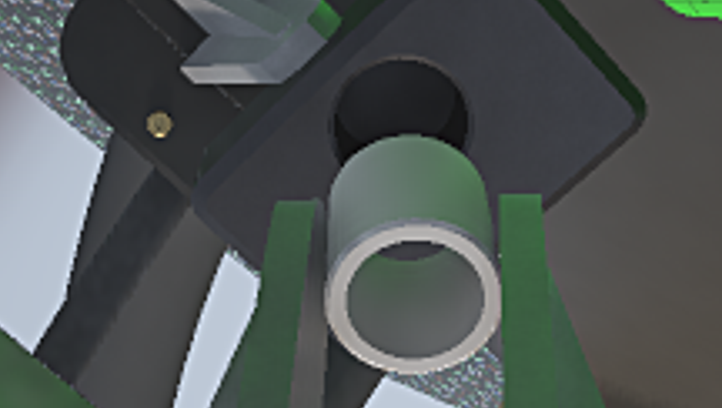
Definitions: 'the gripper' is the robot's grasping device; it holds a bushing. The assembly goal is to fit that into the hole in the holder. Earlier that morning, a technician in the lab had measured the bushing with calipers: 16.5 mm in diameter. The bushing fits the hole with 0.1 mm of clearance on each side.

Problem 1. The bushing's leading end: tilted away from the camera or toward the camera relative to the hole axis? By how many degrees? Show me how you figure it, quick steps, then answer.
Leading end at [408, 208]
10 mm back along its center line: [411, 254]
If it were straight, that would be at [414, 244]
The difference has a component of 10.0 px away from the camera
At about 9.54 px/mm, that's 10.0 / 9.54 = 1.0 mm
Its rear end leans asin(1.0 / 10) = 6° that way, so its leading end points toward the camera
Answer: Toward, 6 degrees

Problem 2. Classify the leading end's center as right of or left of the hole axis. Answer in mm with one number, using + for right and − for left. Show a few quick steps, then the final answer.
Leading end at [408, 208], hole at [401, 126]
Gap along the axis ≈ 25.3 mm
Pushed straight in, it lands at [394, 137]
Its miss has a component of 8.9 px left
Scale that way ≈ 8.07 px/mm
Offset = 8.9 / 8.07 = 1.1 mm
Answer: -1.1

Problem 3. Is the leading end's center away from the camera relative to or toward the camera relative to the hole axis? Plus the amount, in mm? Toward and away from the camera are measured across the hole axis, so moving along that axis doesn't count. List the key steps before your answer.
Leading end at [408, 208], hole at [401, 126]
Gap along the axis ≈ 25.3 mm
Pushed straight in, it lands at [394, 137]
Its miss has a component of 9.8 px away from the camera
Scale that way ≈ 7.68 px/mm
Offset = 9.8 / 7.68 = 1.3 mm
Answer: Away, 1.3 mm

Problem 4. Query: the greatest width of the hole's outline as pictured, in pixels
135 px

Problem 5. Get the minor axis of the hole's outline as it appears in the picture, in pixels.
128 px

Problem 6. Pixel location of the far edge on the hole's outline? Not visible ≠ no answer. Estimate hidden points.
[413, 188]

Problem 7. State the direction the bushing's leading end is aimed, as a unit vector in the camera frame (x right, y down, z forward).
[-0.10, -0.53, 0.84]

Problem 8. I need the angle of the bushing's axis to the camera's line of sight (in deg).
27 degrees
